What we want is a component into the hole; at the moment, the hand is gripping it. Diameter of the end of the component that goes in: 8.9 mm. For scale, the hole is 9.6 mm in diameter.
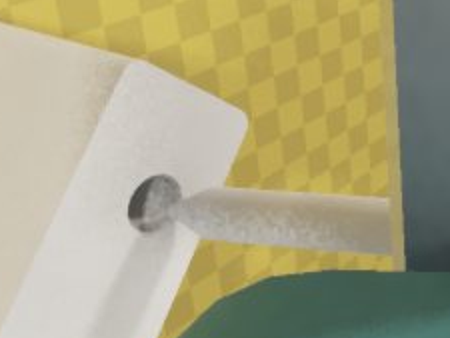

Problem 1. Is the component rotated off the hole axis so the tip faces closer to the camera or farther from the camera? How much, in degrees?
0°
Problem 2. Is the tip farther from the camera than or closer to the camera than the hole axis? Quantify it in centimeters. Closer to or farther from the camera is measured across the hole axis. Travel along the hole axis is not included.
farther, 0.37 cm
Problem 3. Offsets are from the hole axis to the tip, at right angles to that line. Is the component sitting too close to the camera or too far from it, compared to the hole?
Too far
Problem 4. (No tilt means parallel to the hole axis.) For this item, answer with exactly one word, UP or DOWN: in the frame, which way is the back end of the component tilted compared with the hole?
UP
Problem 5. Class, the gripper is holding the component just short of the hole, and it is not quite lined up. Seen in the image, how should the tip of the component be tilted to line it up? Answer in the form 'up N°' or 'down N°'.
up 11°
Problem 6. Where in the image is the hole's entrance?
(155, 204)
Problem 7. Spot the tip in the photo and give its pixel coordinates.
(173, 210)
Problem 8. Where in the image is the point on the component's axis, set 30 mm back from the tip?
(328, 222)
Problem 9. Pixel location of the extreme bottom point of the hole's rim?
(142, 232)
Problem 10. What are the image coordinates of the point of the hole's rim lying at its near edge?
(133, 197)
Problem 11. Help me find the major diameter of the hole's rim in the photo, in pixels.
60 px
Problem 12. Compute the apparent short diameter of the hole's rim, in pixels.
44 px
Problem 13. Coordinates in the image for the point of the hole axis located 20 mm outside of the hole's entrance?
(249, 237)
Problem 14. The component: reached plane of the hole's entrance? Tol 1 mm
yes
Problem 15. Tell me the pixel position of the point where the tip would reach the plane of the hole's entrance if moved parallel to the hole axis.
(171, 209)
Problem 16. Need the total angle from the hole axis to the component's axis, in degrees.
11°
